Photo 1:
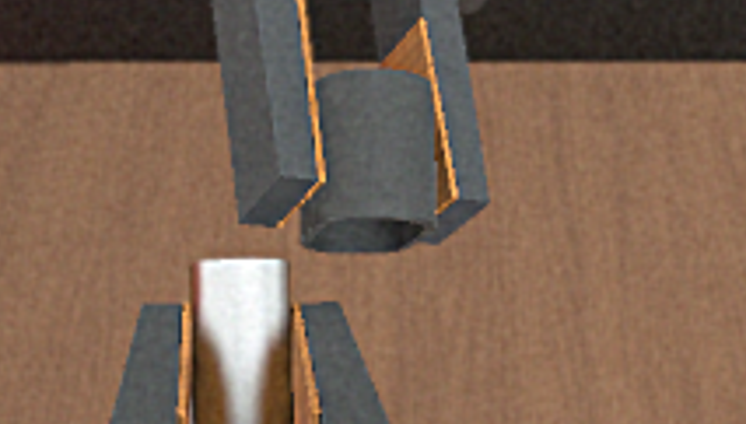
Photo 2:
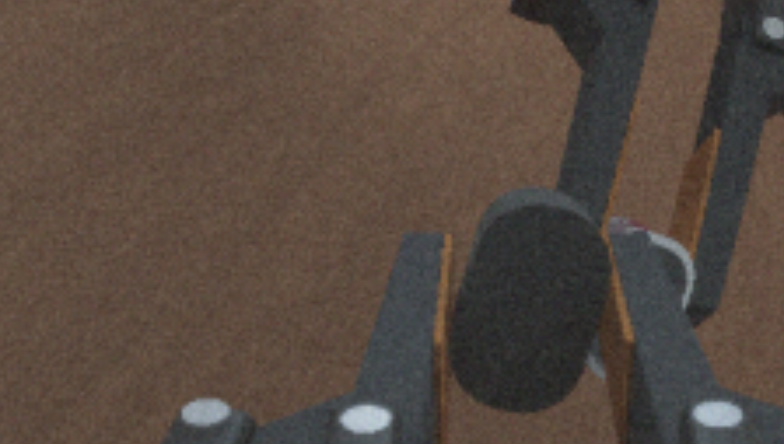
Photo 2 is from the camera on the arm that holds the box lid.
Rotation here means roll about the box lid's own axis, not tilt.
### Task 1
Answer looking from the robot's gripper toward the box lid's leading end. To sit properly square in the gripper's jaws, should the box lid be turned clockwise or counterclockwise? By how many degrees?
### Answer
Counterclockwise, 16°
